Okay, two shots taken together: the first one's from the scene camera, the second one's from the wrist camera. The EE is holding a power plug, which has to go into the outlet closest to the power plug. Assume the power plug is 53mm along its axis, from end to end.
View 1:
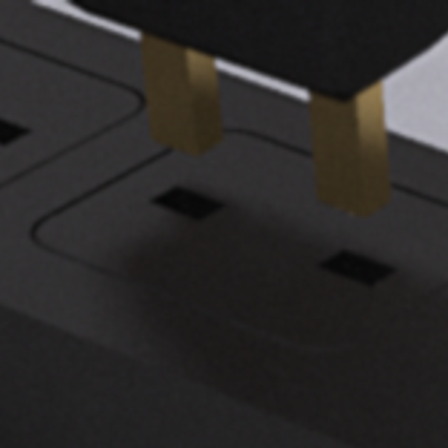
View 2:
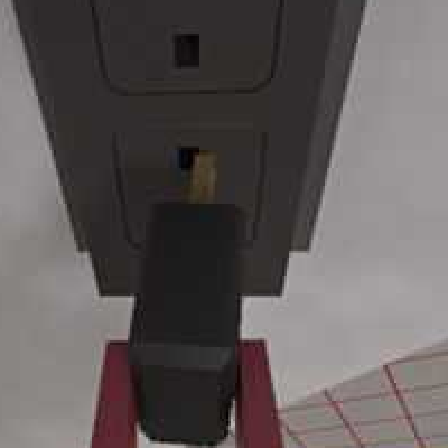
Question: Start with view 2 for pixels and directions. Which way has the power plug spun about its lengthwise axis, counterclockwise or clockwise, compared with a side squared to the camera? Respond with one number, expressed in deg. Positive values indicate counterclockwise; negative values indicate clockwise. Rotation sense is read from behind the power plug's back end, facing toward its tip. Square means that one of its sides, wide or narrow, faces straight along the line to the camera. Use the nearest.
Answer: 3
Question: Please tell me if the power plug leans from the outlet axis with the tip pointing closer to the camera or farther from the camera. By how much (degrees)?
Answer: farther, 1°
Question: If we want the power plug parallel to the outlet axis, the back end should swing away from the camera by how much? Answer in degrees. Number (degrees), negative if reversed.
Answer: 1
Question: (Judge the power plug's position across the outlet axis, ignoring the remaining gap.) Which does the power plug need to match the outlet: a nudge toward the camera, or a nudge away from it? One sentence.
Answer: It needs a nudge away from the camera.
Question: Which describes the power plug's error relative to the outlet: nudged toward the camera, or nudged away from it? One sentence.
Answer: It's nudged toward the camera.
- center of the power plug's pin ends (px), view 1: (270, 174)
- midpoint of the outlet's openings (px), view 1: (271, 235)
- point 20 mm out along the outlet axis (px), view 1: (267, 54)
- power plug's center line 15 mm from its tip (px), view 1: (257, 41)
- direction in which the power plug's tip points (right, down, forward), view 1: [0.01, 0.80, 0.60]
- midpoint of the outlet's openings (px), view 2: (189, 194)
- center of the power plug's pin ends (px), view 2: (204, 200)
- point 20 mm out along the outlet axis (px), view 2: (187, 263)
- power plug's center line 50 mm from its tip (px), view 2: (183, 396)
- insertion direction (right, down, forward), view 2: [0.05, -0.89, 0.45]
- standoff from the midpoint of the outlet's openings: 0.0046 m
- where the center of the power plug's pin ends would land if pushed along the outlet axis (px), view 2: (204, 185)
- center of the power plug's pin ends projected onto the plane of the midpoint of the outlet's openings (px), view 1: (271, 214)
